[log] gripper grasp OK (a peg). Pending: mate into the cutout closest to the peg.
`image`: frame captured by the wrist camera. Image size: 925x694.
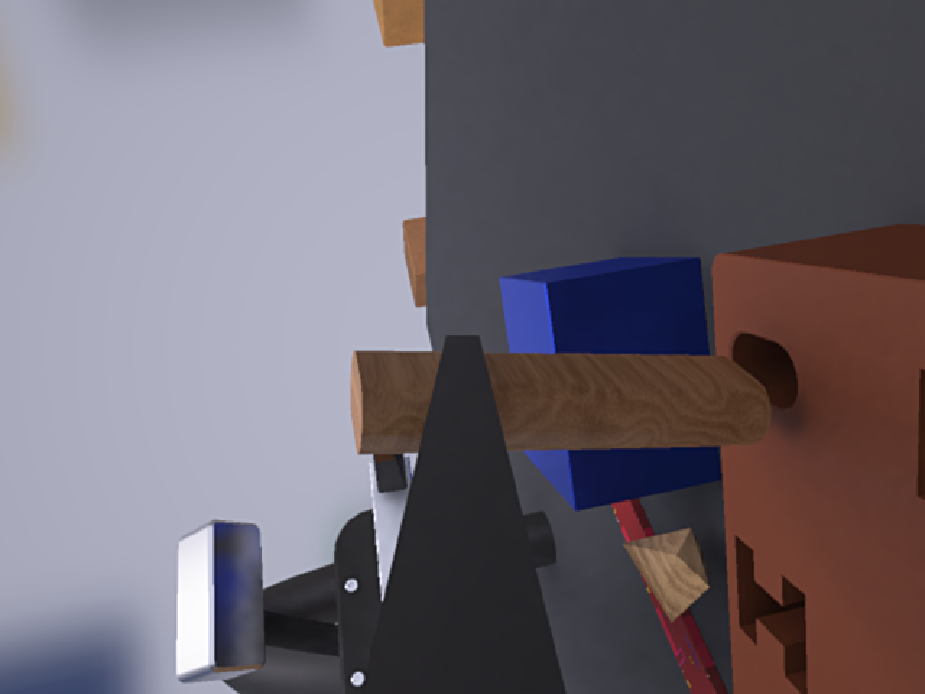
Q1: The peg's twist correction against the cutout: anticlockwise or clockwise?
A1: The twist correction is anticlockwise.
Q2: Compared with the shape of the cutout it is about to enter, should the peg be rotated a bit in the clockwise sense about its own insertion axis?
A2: No
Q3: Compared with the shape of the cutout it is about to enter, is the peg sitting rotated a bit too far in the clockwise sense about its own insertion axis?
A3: Yes
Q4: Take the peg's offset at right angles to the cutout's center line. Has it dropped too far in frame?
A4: Yes
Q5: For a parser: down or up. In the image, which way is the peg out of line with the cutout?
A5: down
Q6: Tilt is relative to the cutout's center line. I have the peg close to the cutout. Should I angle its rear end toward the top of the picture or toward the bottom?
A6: Bottom
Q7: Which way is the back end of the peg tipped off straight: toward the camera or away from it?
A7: The back end is tipped toward the camera.
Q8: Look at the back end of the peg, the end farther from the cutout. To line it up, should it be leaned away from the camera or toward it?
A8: Away
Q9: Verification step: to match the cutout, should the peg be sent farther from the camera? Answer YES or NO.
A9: YES
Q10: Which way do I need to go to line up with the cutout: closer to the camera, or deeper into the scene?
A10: Deeper into the scene.
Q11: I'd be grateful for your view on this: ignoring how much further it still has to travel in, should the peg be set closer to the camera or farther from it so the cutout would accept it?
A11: farther
